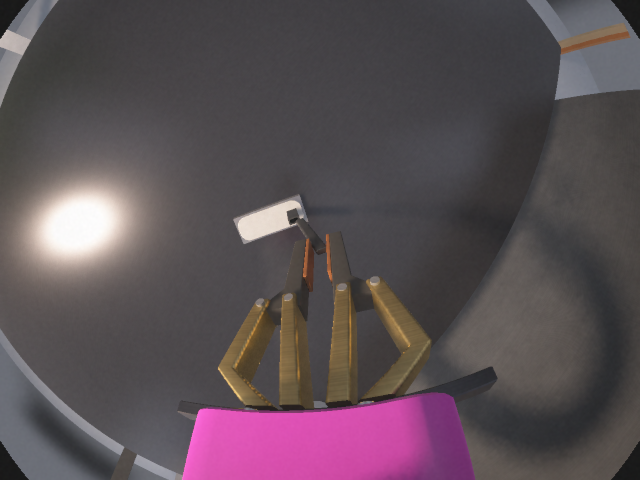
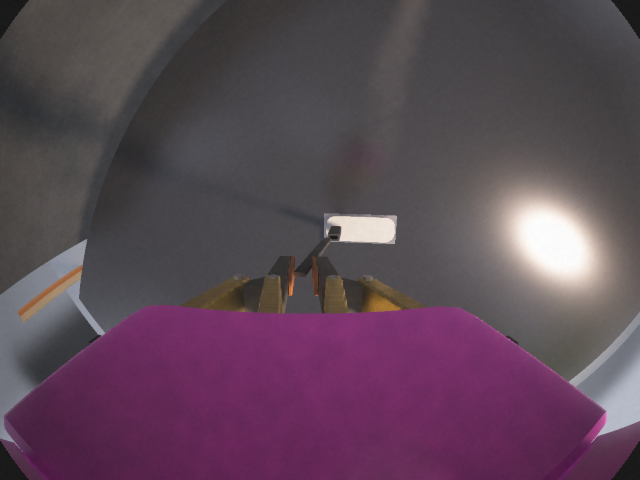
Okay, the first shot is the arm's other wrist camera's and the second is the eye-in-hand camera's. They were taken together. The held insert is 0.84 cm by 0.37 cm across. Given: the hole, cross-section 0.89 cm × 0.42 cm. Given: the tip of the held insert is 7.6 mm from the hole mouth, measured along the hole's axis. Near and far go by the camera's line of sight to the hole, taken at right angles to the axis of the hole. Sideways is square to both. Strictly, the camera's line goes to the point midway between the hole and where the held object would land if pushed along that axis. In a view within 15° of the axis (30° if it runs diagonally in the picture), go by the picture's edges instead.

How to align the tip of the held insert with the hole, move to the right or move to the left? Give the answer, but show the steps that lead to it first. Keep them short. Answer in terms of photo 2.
Tip at [327, 239], hole at [333, 237]
Gap along the axis ≈ 7.6 mm
Pushed straight in, it lands at [328, 237]
Its miss has a component of 4.9 px to the left
Scale that way ≈ 1.04 px/mm
Offset = 4.9 / 1.04 = 4.7 mm
=> right
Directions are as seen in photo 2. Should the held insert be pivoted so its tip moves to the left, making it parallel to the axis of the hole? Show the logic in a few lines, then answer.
Tip at [327, 239]
50 mm back along its center line: [313, 257]
If it were straight, that would be at [319, 257]
The difference has a component of 5.8 px to the left
At about 1.36 px/mm, that's 5.8 / 1.36 = 4.3 mm
Its tail end leans asin(4.3 / 50) = 5° that way, so its tip points to the right
=> yes
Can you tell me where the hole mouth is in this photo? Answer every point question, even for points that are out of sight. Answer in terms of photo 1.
[294, 220]
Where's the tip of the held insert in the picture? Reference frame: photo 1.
[299, 220]
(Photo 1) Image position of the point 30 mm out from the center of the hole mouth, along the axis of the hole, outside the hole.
[296, 229]
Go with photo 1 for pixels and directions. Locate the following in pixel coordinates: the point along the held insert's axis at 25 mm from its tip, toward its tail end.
[304, 227]
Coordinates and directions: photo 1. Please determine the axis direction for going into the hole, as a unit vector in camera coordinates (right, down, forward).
[-0.17, -0.33, 0.93]
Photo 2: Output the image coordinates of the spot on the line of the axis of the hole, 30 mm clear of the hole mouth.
[330, 246]
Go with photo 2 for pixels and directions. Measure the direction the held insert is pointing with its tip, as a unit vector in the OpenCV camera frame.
[0.24, -0.26, 0.94]
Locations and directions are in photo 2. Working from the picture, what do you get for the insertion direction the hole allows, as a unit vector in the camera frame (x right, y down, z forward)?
[0.15, -0.27, 0.95]
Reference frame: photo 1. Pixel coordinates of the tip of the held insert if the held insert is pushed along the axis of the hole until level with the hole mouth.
[299, 218]
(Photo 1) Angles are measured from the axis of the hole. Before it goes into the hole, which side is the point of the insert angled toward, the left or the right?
It's angled toward the left.
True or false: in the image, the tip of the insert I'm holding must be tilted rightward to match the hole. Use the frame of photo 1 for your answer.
True
